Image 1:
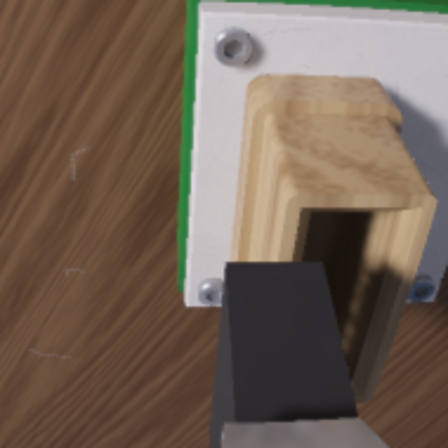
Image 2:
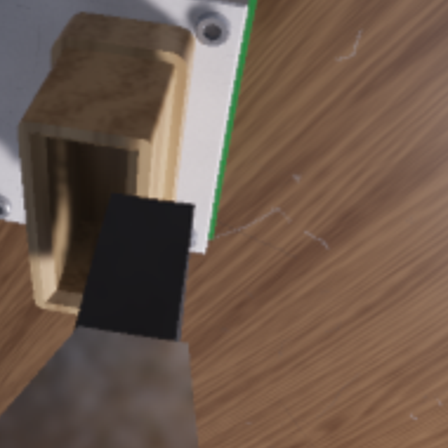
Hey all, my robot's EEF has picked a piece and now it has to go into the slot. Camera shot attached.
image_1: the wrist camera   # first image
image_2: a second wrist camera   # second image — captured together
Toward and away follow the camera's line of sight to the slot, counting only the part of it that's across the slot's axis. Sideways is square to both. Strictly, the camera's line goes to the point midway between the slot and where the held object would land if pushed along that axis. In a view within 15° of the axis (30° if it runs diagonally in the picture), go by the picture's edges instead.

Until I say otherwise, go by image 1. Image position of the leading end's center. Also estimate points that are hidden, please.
(259, 354)

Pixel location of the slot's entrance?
(337, 316)

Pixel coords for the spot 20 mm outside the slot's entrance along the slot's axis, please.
(365, 422)

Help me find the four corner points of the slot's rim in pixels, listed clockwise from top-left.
(313, 219), (406, 218), (354, 389), (278, 392)

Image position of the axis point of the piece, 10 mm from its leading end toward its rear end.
(265, 410)

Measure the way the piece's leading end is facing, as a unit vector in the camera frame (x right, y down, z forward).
[0.03, -0.48, 0.88]

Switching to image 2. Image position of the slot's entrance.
(84, 235)

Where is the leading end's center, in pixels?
(149, 277)

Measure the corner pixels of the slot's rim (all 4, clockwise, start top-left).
(42, 144), (125, 157), (120, 309), (53, 297)

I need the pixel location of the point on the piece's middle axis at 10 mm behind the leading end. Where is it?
(140, 326)

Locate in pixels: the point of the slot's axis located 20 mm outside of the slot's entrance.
(54, 328)

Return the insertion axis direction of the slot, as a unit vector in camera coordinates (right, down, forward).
[0.00, -0.68, 0.73]

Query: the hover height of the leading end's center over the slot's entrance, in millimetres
7 mm

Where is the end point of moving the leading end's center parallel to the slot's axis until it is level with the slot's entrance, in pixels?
(156, 246)

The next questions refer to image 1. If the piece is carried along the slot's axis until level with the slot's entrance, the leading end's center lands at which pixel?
(254, 319)

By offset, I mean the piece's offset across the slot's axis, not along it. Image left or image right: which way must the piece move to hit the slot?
Image right

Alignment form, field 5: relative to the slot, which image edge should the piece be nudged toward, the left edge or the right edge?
Right edge

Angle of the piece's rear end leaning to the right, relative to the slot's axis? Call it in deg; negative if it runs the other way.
-1
